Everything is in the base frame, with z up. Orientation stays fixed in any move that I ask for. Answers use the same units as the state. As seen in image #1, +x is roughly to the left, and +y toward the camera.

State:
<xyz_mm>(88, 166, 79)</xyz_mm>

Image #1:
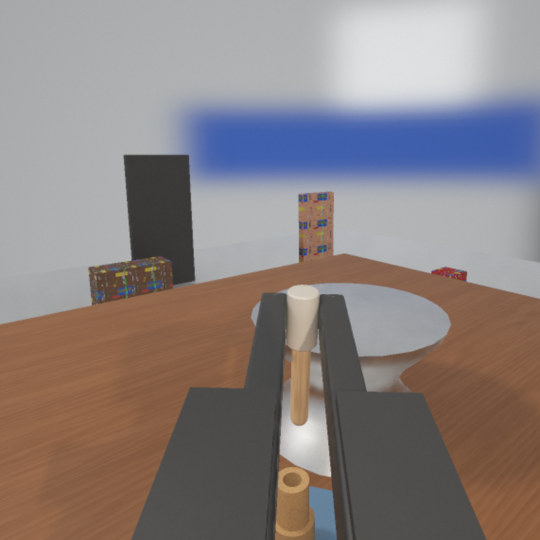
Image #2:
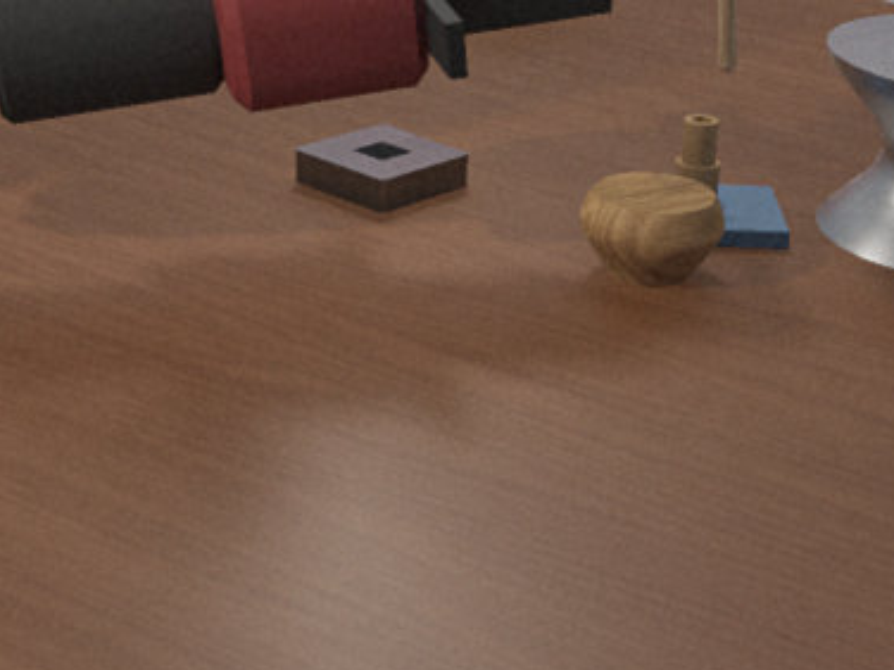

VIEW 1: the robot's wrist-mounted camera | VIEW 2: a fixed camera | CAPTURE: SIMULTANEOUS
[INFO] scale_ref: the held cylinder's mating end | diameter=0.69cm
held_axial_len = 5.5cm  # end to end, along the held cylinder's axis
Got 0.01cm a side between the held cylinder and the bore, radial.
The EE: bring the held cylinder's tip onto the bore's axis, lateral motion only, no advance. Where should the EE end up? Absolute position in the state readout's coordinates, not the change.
(91, 173, 79)
